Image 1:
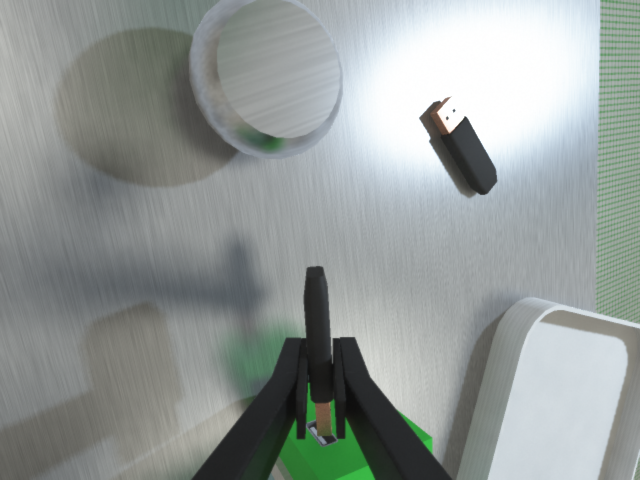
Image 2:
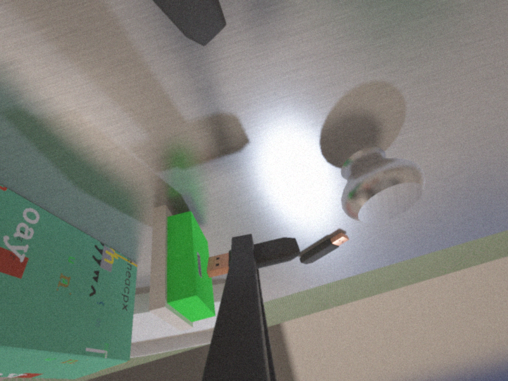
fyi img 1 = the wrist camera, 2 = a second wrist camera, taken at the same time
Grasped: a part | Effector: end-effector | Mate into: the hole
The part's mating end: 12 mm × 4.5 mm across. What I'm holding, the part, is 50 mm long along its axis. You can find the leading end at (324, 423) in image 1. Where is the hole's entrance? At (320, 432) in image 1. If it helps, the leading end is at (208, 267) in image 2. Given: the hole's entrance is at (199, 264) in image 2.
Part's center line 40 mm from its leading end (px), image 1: (316, 303)
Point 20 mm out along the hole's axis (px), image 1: (318, 374)
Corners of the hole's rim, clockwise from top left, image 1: (305, 424), (318, 419), (337, 440), (322, 446)
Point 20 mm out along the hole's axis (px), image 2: (234, 255)
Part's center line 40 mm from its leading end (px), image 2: (280, 250)
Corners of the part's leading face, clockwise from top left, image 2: (208, 257), (210, 263), (208, 278), (206, 271)
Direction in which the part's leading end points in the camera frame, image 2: [-0.97, 0.23, 0.01]
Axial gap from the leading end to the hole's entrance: 4.9 mm
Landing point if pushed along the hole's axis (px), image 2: (199, 269)
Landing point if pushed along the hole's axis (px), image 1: (324, 437)

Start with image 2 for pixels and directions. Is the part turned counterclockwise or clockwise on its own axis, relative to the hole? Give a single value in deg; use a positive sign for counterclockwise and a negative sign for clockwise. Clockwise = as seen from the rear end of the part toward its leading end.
-27.2

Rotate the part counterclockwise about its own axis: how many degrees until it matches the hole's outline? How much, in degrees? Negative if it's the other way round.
27.2

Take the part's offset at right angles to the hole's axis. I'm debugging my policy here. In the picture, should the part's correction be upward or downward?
Upward

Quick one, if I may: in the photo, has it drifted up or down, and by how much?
Down, 2.6 mm

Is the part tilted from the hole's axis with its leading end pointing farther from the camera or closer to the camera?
Farther

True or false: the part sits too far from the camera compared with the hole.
False

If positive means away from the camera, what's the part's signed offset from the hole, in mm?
-1.3 mm

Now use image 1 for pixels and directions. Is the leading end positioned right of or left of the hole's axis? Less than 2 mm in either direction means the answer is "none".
none

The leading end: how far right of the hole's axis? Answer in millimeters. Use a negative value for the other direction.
1.3
